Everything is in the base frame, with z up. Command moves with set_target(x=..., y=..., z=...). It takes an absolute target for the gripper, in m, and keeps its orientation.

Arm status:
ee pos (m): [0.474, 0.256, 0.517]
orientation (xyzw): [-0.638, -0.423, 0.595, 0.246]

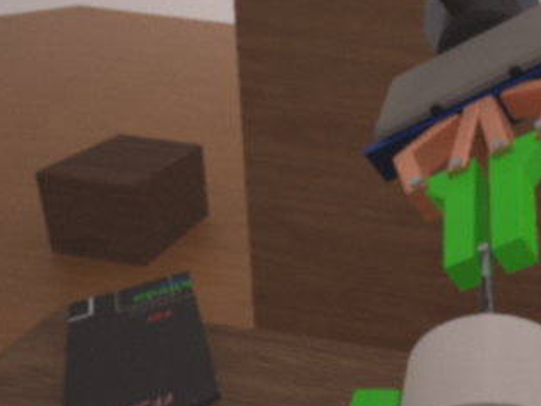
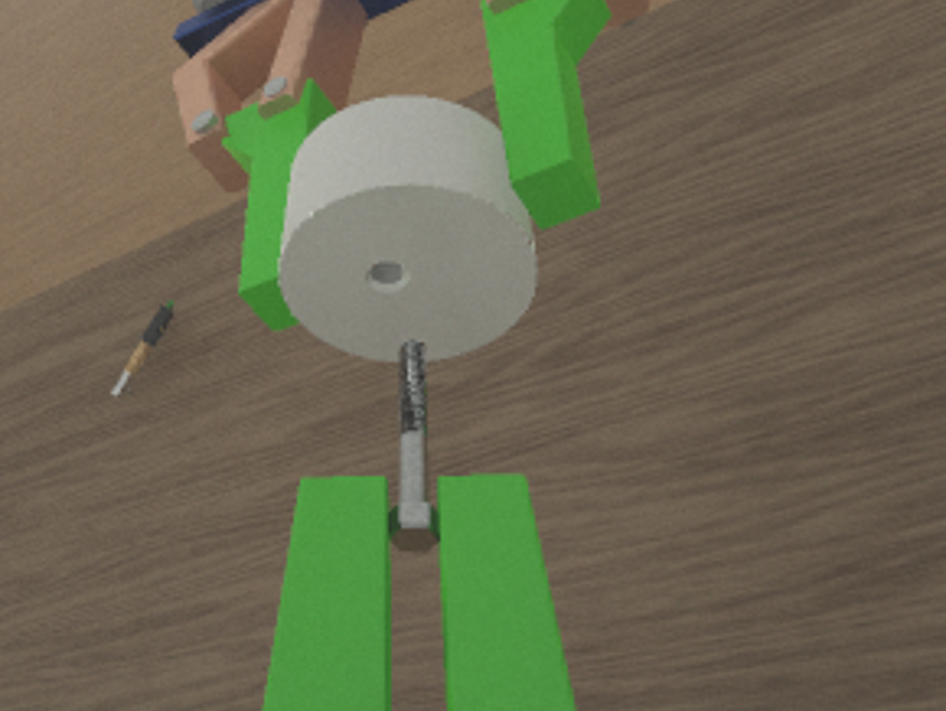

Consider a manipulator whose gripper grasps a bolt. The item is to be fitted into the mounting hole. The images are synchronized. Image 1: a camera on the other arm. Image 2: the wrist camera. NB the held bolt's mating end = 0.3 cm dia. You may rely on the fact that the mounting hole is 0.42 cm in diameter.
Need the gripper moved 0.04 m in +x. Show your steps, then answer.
Now at [0.474, 0.256, 0.517]
Move by [0.040, 0.000, 0.000]
x: 0.474 + 0.040 = 0.514
y: 0.256 + 0.000 = 0.256
z: 0.517 + 0.000 = 0.517
Answer: set_target(x=0.514, y=0.256, z=0.517)
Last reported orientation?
[-0.638, -0.423, 0.595, 0.246]
